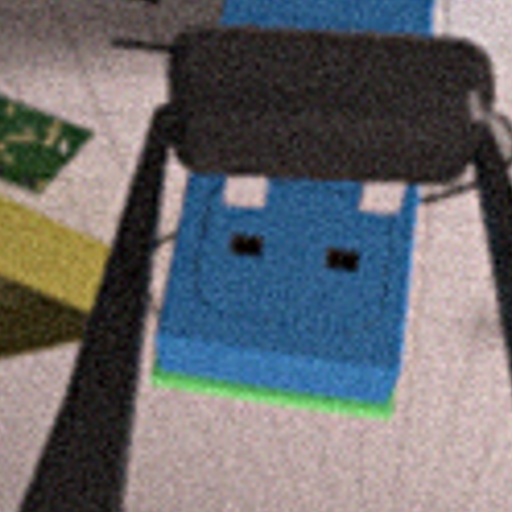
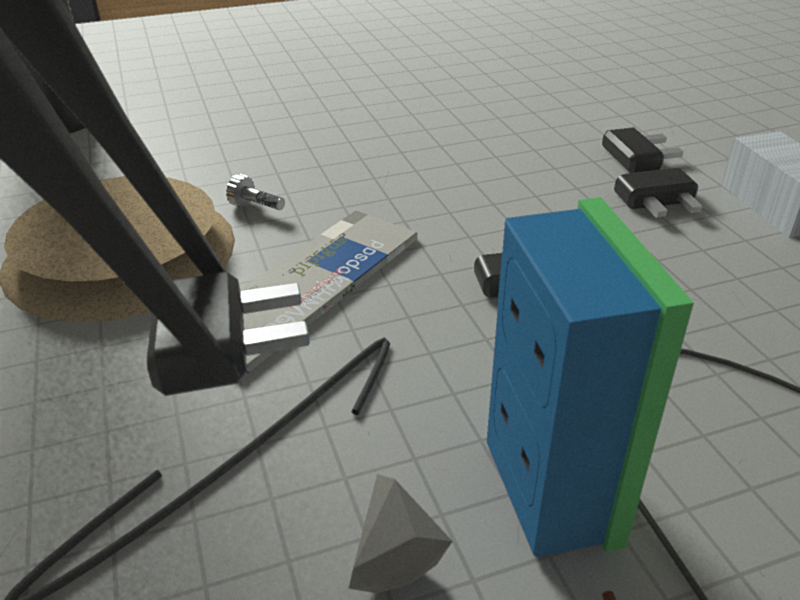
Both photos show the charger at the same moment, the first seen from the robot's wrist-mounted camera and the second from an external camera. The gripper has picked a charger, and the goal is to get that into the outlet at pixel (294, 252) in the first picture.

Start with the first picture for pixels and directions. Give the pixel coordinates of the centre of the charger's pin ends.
(311, 199)
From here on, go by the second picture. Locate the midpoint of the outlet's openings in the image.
(526, 331)
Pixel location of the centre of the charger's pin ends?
(304, 312)
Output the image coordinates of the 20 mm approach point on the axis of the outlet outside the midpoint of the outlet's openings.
(464, 340)
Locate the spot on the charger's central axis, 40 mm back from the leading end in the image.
(160, 335)
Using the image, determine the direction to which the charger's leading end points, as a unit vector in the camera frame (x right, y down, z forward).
[0.98, -0.16, 0.15]
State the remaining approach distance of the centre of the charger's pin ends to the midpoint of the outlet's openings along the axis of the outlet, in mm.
67.7 mm
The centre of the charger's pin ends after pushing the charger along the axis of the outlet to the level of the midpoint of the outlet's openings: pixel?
(530, 280)
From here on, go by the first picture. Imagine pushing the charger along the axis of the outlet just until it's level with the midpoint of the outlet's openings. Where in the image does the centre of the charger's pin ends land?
(289, 328)
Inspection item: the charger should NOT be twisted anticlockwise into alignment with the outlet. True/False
True
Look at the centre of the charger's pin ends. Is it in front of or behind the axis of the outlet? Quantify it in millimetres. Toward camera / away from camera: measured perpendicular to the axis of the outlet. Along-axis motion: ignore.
in front, 18.3 mm
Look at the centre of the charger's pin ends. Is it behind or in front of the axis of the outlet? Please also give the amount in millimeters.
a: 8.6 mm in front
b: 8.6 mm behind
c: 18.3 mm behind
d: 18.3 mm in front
d
